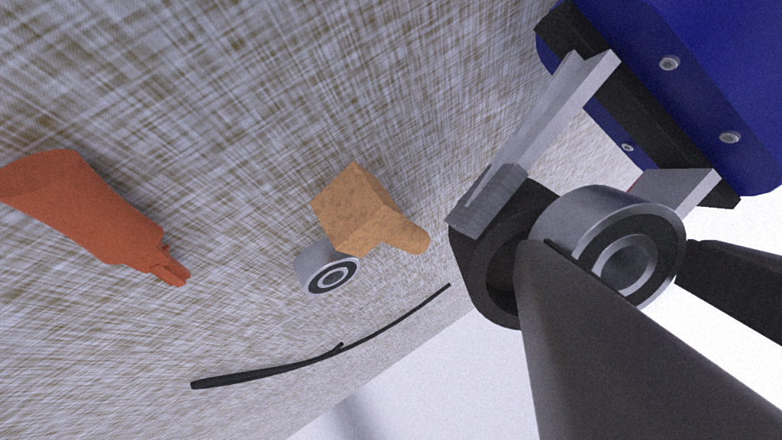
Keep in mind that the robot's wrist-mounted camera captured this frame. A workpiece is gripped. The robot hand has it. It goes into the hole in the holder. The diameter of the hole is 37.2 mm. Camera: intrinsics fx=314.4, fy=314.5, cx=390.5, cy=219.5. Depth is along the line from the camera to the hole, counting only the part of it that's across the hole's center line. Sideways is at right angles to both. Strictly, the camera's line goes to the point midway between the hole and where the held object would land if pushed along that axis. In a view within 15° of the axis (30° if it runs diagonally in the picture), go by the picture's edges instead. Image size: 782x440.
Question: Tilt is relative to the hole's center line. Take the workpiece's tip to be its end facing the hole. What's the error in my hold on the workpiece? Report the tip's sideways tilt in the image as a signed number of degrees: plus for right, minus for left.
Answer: -7°

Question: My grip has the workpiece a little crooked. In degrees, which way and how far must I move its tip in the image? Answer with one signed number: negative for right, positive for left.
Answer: -7°

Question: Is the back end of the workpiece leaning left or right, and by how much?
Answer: Right, 7°

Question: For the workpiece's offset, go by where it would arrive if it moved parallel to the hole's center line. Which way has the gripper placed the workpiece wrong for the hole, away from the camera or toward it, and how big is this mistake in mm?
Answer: Toward the camera, 4.4 mm.

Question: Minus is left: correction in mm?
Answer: -16.4 mm

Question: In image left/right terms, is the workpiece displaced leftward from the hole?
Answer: No
